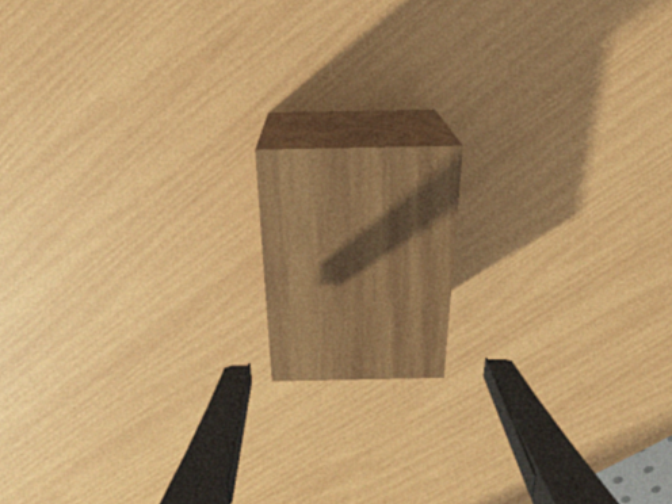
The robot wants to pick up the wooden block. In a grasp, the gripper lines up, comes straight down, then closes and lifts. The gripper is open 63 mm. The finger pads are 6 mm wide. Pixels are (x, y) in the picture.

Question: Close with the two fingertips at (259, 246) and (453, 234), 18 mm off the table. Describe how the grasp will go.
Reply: It's held firmly, and lifts cleanly.
